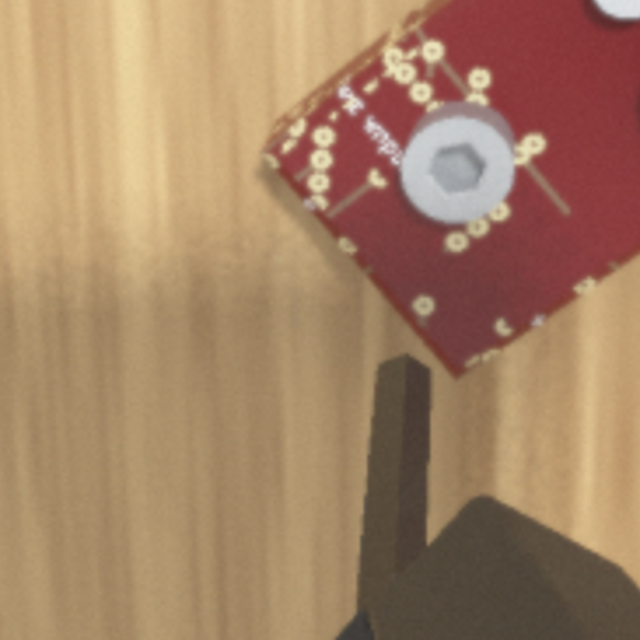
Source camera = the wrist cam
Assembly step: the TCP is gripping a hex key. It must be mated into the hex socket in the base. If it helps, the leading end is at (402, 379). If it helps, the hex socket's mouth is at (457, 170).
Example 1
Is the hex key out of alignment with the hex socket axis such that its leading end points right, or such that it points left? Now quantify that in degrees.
3° left
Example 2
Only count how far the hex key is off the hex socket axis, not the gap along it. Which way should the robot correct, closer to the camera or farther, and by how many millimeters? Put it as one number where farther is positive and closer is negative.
+0.7 mm
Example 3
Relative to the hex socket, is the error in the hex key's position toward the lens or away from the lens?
Toward the lens
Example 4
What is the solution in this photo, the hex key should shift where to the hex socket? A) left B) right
B
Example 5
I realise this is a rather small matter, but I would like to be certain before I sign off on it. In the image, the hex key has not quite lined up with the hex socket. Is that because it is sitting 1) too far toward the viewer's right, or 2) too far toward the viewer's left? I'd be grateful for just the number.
2
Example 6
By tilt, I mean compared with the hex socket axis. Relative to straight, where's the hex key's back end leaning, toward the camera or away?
It's leaning away from the camera.
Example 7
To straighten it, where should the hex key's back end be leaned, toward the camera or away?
It should be leaned toward the camera.
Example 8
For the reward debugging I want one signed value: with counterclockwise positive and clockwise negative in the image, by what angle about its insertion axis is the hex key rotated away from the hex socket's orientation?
14°
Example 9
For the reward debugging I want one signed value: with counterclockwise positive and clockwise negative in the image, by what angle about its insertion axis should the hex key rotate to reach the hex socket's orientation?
-14°
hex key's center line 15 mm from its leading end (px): (394, 512)
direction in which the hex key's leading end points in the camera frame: [0.25, -0.46, 0.86]
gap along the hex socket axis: 43.1 mm
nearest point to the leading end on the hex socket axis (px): (414, 393)
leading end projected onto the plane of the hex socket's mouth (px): (448, 159)
